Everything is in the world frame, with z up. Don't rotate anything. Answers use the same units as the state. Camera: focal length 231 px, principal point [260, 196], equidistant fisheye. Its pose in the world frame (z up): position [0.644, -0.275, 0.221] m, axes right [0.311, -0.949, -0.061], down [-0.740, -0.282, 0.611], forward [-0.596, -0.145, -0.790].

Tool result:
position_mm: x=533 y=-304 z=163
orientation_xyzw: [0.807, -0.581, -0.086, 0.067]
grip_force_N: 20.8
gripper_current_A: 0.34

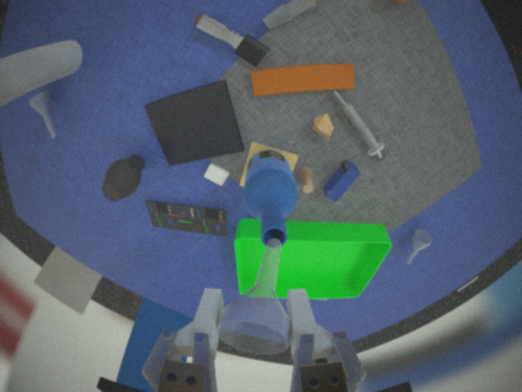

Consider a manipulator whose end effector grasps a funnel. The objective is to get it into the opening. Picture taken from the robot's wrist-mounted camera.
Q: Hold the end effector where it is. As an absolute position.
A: x=533 y=-304 z=163
